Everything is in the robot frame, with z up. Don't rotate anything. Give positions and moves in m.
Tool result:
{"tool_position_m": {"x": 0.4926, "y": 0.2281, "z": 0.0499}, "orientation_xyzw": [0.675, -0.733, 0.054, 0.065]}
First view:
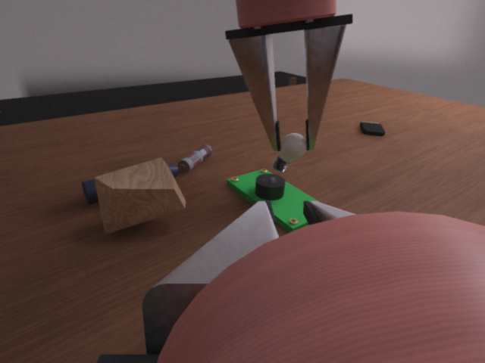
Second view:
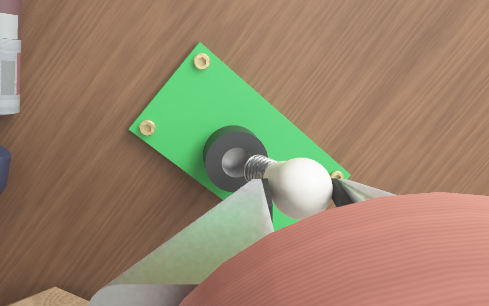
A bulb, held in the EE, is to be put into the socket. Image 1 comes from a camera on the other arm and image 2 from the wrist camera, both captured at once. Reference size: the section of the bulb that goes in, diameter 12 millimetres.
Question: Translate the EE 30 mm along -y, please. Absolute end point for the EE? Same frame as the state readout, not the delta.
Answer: {"x": 0.4926, "y": 0.1981, "z": 0.0499}
